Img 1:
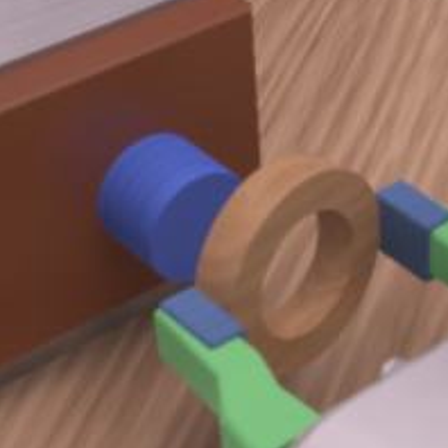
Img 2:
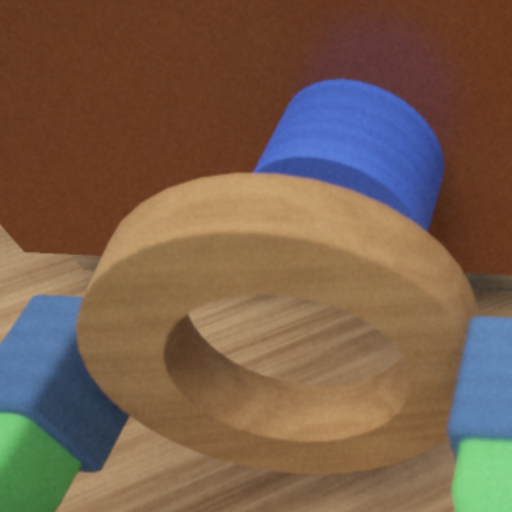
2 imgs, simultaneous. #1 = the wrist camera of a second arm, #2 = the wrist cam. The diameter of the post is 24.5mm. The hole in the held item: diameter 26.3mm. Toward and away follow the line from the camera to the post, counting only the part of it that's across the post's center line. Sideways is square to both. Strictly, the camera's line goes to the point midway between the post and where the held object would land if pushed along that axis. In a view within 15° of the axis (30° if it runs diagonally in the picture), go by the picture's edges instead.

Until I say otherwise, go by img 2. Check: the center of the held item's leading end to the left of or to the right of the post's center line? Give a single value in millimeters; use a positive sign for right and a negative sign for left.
0.5
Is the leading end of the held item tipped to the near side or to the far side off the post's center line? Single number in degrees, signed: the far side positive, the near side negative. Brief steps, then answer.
Leading end at (304, 318)
10 mm back along its center line: (291, 382)
If it were straight, that would be at (279, 384)
The difference has a component of 5.3 px to the near side
At about 4.54 px/mm, that's 5.3 / 4.54 = 1.2 mm
Its tail end leans asin(1.2 / 10) = 7° that way, so its leading end points to the far side
Answer: 7
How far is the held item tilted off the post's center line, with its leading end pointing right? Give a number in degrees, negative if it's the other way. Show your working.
Leading end at (304, 318)
10 mm back along its center line: (291, 382)
If it were straight, that would be at (279, 384)
The difference has a component of 11.1 px right
At about 9.42 px/mm, that's 11.1 / 9.42 = 1.2 mm
Its tail end leans asin(1.2 / 10) = 7° that way, so its leading end points left
Answer: -7
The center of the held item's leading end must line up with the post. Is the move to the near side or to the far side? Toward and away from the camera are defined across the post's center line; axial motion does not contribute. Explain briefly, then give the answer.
Img 2: leading end at (304, 318), post at (335, 229)
Img 1: leading end at (272, 256), post at (202, 228)
Let g be the gap along the axis, d the offset away from img 2's camera, and s the offset to the right in img 2
s ≈ 0.5 mm
In img 2 it looks 11.4 mm out along the axis: 0.73 g + 0.68 d = 11.4
In img 1 it looks -3.7 mm across the axis (down is positive): 0.91 d - 0.4 s = -3.7
Solving: g = 19.2 mm, d = -3.8 mm
Answer: far side
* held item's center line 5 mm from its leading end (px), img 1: (291, 266)
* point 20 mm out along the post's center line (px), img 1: (266, 276)
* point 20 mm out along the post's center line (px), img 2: (292, 339)
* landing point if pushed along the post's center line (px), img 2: (345, 213)
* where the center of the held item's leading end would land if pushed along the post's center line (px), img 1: (210, 211)
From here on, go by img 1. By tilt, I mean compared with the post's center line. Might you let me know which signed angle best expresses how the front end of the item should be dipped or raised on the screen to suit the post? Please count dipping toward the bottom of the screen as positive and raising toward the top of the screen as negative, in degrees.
-9°
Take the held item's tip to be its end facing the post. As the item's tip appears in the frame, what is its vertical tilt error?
Tip tilted down
